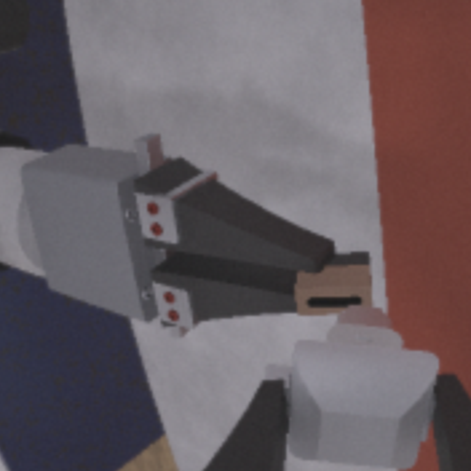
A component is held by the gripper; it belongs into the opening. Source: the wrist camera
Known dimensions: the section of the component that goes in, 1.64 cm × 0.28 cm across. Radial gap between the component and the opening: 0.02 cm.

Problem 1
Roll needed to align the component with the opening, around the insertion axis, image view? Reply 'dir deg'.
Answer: ccw 7

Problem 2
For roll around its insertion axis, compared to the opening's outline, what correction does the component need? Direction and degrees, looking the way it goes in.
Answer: Counterclockwise 7°

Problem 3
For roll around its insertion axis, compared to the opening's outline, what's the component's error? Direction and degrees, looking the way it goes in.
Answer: Clockwise 7°

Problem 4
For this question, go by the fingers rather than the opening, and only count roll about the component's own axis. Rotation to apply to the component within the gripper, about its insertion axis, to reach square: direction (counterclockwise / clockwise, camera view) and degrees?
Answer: counterclockwise, 7°

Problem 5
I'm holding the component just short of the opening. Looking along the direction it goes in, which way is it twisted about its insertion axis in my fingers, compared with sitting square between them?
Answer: Clockwise

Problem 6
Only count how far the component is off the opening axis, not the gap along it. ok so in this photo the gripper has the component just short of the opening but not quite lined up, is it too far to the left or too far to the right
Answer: too far to the right

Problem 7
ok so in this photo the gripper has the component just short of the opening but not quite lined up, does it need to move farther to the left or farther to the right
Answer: farther to the left

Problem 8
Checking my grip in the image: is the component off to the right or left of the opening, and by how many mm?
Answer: Right, 9.4 mm

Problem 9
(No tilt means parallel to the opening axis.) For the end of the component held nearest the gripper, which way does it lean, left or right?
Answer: left

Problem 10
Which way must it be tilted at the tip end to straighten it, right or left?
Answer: left
